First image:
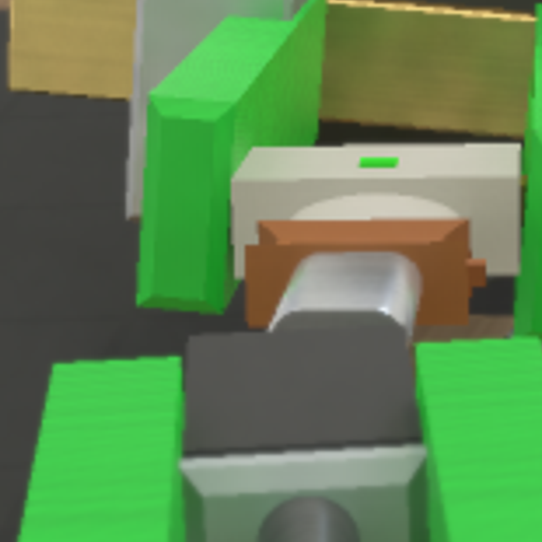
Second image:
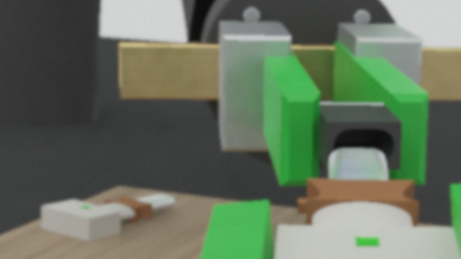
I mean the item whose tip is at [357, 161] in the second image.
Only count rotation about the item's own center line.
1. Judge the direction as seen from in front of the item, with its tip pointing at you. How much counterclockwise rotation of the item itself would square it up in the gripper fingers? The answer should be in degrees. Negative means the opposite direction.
-6
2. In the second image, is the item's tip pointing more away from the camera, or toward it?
away
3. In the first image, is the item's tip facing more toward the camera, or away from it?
toward
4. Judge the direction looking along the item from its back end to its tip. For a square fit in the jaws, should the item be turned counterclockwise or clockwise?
counterclockwise
